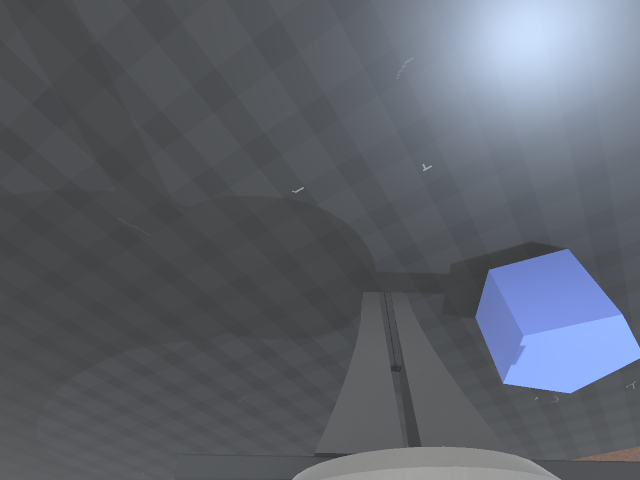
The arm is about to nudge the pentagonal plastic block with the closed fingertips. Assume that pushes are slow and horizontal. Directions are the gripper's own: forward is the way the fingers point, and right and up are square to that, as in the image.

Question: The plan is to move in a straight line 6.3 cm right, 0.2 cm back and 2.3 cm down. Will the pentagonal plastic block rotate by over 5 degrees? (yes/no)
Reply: yes

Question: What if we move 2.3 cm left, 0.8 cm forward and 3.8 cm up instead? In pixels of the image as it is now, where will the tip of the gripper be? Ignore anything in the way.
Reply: (328, 205)

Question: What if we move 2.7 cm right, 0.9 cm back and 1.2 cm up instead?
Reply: (466, 297)
